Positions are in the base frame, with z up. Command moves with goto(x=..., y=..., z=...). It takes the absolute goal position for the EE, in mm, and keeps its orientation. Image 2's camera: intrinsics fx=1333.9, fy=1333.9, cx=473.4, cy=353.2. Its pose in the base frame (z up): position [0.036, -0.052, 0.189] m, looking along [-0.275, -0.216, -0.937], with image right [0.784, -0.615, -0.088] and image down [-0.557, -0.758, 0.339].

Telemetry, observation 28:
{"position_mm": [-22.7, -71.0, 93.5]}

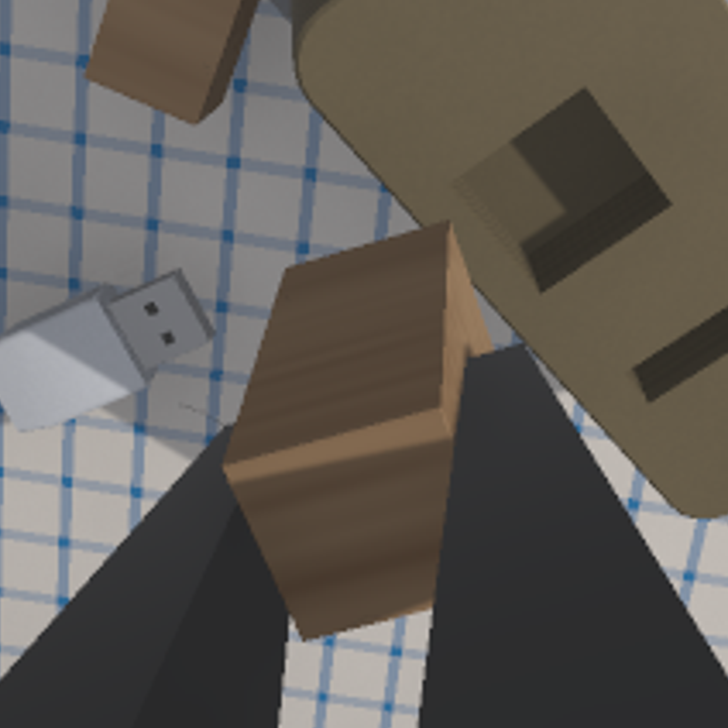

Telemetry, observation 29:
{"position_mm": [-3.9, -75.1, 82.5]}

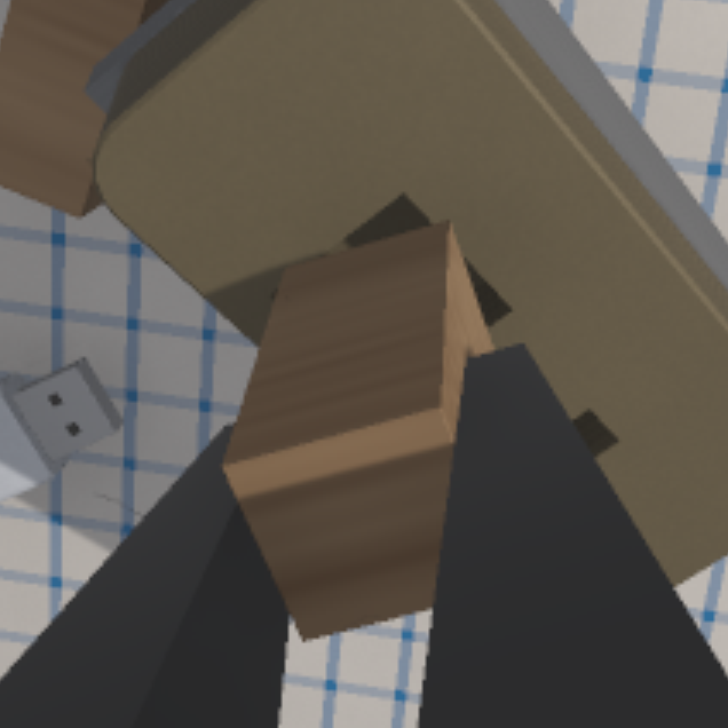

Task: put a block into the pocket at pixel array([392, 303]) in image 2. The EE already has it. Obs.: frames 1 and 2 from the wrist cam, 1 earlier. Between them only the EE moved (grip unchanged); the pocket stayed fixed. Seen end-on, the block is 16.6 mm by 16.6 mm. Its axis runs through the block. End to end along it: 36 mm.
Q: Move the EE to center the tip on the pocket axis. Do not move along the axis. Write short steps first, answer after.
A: Now at [-3.9, -75.1, 82.5]
Move by [-0.1, 0.1, 0.0]
x: -3.9 - 0.1 = -4.0
y: -75.1 + 0.1 = -75.0
z: 82.5 + 0.0 = 82.5
Answer: goto(x=-4.0, y=-75.0, z=82.5)

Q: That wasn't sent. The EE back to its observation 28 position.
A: goto(x=-22.7, y=-71.0, z=93.5)
